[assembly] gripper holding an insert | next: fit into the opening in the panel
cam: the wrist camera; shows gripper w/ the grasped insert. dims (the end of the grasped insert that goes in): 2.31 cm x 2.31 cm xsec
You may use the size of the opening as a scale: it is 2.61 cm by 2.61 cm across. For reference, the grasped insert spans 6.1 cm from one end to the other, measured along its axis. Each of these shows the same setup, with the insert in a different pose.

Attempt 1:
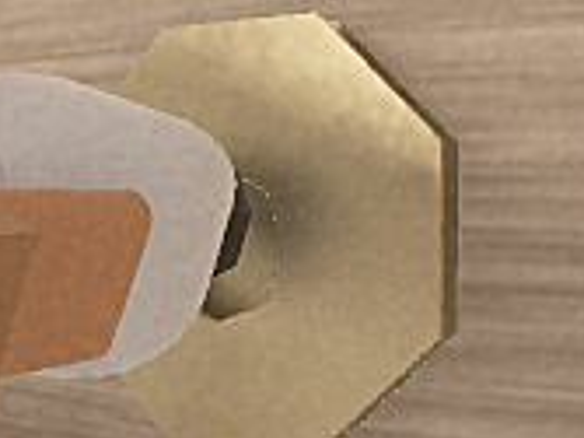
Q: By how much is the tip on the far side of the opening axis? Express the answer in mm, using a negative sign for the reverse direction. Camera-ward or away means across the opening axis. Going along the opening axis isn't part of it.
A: -0.6

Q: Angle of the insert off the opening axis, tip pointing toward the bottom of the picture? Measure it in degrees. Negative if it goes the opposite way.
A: 0

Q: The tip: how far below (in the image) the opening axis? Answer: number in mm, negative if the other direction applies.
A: -5.4

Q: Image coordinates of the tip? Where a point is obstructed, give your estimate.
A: (194, 216)

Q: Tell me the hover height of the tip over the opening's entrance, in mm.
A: 7.5

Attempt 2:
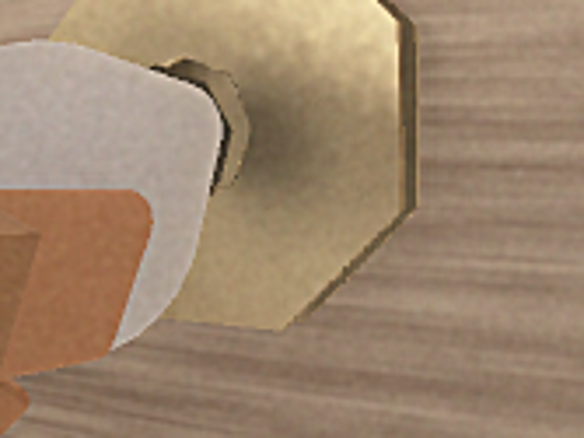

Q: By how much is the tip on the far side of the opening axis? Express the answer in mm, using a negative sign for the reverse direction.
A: -5.3

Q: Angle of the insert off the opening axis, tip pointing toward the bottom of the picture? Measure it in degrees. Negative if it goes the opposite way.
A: -14

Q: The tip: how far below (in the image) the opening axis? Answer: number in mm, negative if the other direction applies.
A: 0.3

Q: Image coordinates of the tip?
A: (171, 132)

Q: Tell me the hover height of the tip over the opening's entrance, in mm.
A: 12.6

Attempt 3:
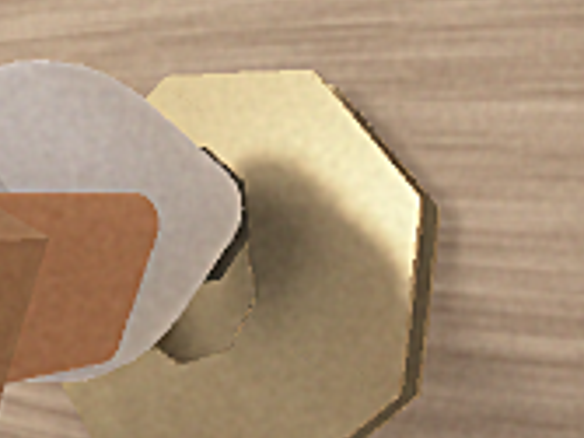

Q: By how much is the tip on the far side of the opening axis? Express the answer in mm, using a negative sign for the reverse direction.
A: -2.3

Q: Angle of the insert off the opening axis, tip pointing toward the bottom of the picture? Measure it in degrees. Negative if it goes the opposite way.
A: -11

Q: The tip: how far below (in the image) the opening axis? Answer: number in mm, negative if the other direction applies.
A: -12.8

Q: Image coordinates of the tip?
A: (194, 216)

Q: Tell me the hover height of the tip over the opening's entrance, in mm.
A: 7.7
